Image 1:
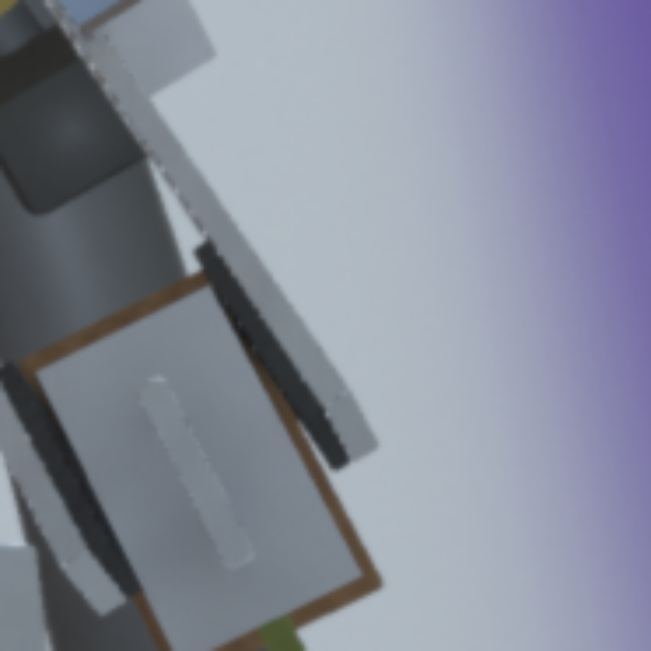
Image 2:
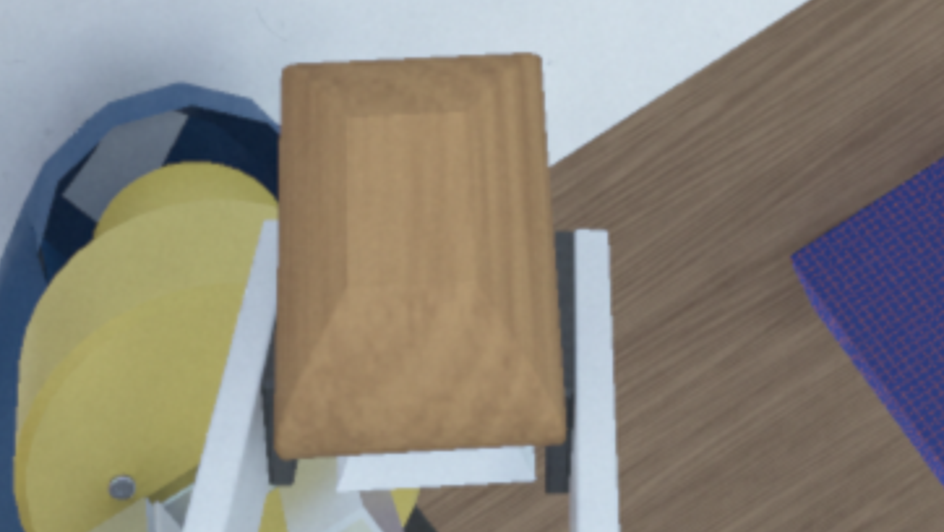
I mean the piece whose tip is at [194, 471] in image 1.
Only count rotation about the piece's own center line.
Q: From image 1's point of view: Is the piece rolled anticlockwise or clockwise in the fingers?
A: clockwise
